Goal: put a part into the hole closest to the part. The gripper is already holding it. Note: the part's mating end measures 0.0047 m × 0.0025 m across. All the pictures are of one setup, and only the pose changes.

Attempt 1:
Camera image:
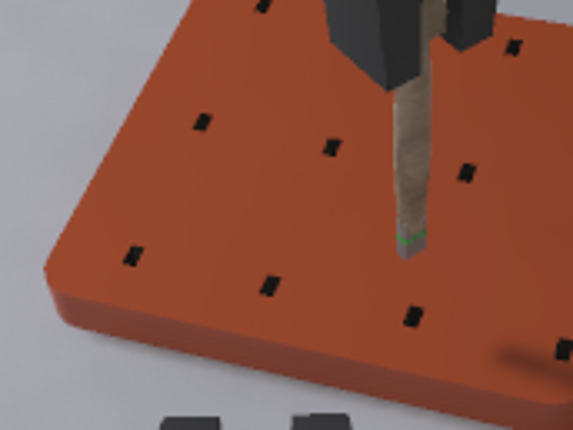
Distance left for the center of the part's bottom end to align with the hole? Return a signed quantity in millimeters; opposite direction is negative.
-1
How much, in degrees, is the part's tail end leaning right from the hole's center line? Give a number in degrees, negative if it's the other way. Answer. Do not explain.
0.0
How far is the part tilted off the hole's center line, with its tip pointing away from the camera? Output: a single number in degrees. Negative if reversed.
0.0
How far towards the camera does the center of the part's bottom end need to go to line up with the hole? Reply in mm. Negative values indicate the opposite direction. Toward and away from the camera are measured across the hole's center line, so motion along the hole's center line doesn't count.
-2
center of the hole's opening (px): (413, 316)
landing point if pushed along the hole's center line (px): (410, 323)

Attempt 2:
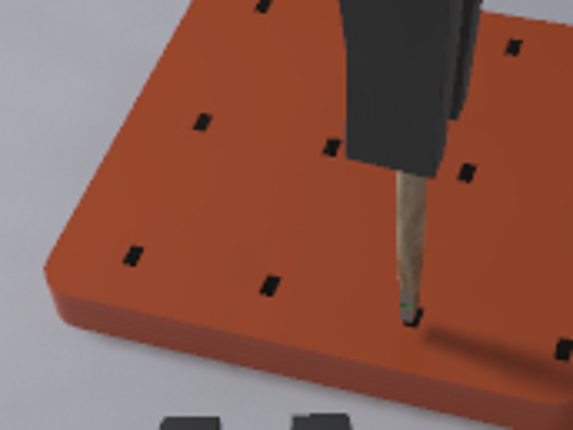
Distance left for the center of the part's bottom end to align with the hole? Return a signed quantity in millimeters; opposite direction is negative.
-1
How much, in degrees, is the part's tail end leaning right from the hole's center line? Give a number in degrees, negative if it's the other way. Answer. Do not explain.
0.0
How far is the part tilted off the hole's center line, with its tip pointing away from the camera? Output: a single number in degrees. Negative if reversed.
0.0
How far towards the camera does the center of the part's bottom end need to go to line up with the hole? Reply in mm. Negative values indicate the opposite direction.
-3
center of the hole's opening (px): (413, 316)
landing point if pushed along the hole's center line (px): (409, 327)

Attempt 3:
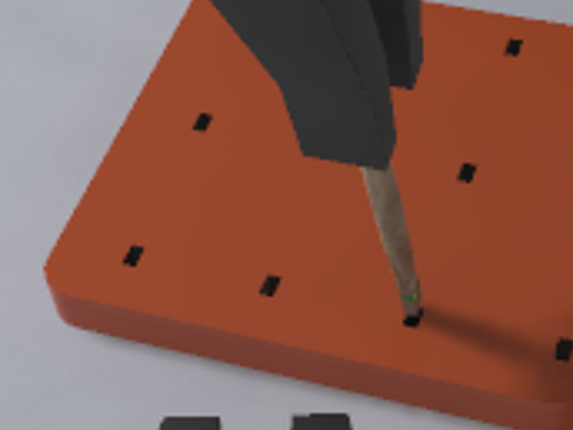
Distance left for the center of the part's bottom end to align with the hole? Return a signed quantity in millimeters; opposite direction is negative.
0
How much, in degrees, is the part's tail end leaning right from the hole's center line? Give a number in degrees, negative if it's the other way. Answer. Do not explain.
-11.1
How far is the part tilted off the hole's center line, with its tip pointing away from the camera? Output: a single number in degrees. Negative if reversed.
-2.9
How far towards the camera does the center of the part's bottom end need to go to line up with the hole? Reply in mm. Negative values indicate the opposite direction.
1
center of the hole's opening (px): (413, 316)
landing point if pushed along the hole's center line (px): (413, 311)

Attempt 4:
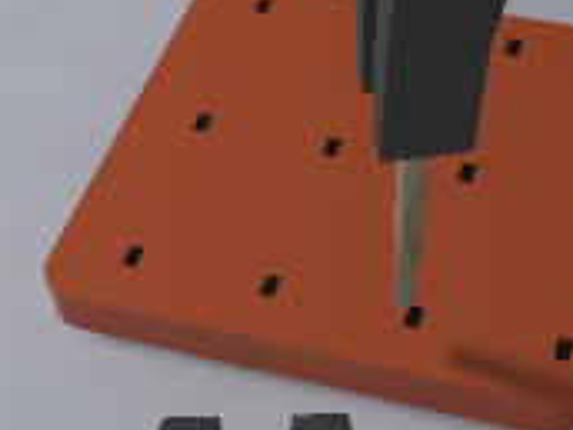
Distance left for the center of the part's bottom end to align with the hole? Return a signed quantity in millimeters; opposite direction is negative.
-2
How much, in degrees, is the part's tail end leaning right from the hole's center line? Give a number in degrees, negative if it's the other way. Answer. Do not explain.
2.3
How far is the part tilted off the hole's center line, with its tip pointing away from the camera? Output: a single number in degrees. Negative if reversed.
0.4
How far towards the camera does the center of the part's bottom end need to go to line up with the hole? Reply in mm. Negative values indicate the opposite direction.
-6
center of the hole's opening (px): (413, 316)
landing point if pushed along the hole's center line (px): (404, 339)

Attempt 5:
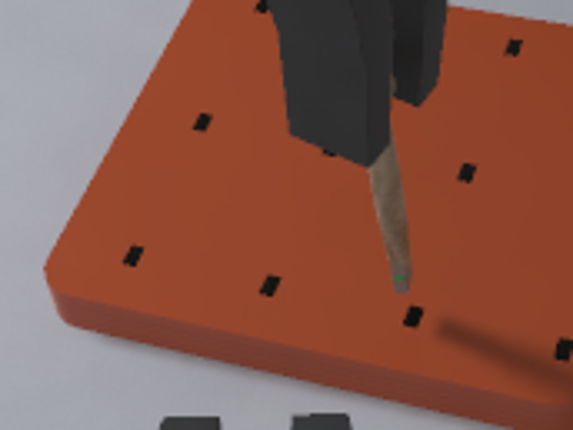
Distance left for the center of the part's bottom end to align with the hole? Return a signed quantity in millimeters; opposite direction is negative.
-2
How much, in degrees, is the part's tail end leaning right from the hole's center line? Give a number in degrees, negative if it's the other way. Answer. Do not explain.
-6.4
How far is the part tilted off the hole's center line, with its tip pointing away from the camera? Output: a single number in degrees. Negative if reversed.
3.3
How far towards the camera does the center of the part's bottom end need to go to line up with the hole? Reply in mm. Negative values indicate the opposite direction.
1
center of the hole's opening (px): (413, 316)
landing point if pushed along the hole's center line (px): (404, 314)
